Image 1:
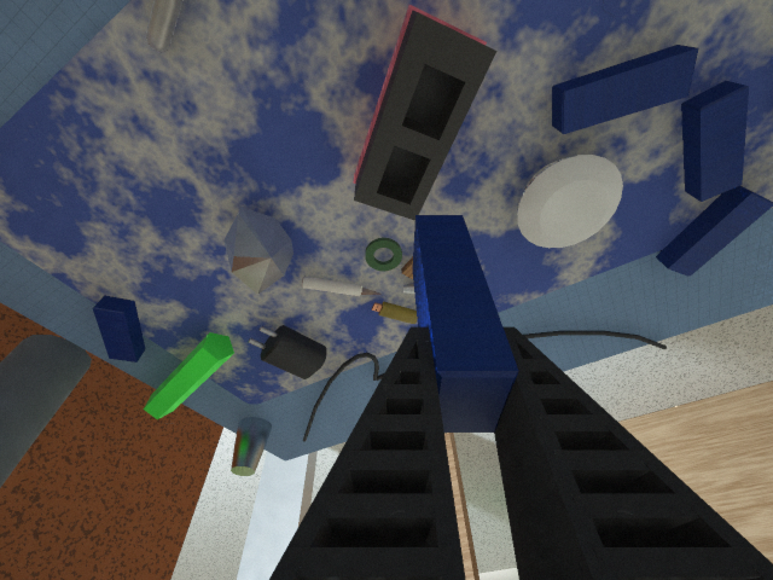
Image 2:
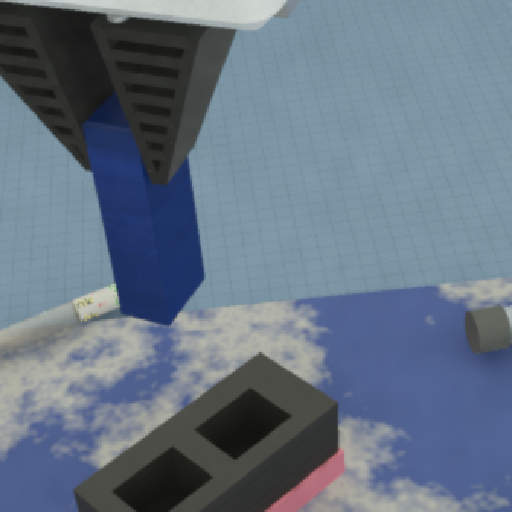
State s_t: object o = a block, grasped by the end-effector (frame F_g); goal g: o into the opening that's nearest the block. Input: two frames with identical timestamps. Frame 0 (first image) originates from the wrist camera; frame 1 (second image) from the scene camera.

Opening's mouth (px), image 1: (402, 176)
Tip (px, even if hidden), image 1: (435, 242)
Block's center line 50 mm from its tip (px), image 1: (459, 357)
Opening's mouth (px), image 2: (162, 484)
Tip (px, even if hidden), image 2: (164, 298)
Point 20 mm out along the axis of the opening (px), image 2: (154, 443)
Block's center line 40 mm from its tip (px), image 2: (143, 180)
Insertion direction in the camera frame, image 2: [0.13, 0.72, 0.68]
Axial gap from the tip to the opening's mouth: 75.9 mm
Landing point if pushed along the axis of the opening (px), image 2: (191, 473)
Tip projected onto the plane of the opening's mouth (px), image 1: (416, 161)

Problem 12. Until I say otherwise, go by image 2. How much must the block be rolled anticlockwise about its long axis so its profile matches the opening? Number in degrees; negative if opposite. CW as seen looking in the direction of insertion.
-21

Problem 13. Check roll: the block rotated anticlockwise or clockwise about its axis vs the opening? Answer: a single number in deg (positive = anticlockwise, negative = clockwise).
21

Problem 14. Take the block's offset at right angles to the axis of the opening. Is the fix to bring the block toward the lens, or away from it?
Toward the lens, 2.7 mm.

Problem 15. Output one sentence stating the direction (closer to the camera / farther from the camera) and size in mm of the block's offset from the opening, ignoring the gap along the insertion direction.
The block is 2.7 mm farther from the camera.

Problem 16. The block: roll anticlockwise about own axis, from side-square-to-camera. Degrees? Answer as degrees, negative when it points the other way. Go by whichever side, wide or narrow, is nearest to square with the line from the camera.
-34
